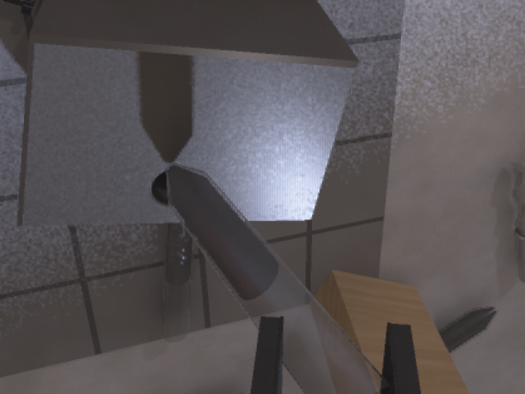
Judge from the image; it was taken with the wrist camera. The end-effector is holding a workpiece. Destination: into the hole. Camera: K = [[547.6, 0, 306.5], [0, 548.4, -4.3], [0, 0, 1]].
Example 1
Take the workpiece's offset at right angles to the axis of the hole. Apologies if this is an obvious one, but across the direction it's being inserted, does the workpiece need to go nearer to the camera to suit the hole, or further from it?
further
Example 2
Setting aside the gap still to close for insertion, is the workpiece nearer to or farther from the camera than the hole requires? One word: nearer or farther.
nearer
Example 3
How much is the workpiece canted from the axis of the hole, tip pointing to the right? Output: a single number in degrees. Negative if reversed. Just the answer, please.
-23
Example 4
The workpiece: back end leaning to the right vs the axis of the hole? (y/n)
yes
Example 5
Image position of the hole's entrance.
(174, 187)
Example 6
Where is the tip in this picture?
(171, 167)
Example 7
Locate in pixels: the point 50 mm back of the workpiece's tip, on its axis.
(272, 296)
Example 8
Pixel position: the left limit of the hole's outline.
(151, 191)
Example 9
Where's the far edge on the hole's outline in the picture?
(175, 205)
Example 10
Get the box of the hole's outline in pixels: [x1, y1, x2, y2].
[151, 169, 197, 205]
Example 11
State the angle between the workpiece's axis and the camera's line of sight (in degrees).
45 deg
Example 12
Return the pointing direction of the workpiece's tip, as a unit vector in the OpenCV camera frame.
[-0.62, -0.33, 0.72]
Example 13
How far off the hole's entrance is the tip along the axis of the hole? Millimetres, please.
1.8 mm
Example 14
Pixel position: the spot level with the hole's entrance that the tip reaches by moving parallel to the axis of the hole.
(171, 163)
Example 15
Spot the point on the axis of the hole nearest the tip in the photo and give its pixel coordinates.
(175, 192)
